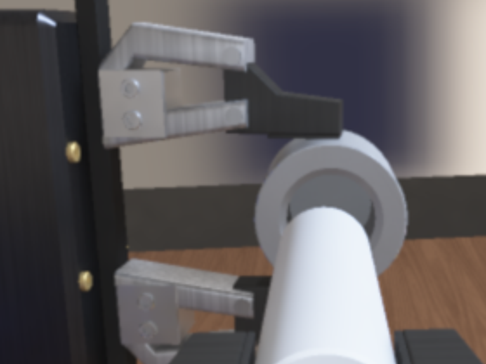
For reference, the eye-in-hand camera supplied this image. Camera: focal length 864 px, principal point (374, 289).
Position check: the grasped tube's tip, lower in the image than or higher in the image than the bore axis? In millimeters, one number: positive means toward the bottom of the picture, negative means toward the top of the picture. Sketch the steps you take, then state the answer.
Tip at (324, 252), bore at (331, 220)
Gap along the axis ≈ 24.7 mm
Pushed straight in, it lands at (323, 229)
Its miss has a component of 8.7 px toward the bottom of the picture
Scale that way ≈ 3.78 px/mm
Offset = 8.7 / 3.78 = 2.3 mm
=> +2.3
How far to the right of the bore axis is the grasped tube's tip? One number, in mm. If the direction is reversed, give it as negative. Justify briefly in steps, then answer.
Tip at (324, 252), bore at (331, 220)
Gap along the axis ≈ 24.7 mm
Pushed straight in, it lands at (323, 229)
Its miss has a component of 7.7 px to the left
Scale that way ≈ 3.87 px/mm
Offset = 7.7 / 3.87 = 2.0 mm
=> -2.0
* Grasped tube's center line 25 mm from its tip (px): (324, 281)
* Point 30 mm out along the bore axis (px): (332, 247)
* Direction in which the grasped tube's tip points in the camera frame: [-0.06, -0.28, 0.96]
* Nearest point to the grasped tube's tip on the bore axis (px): (332, 242)
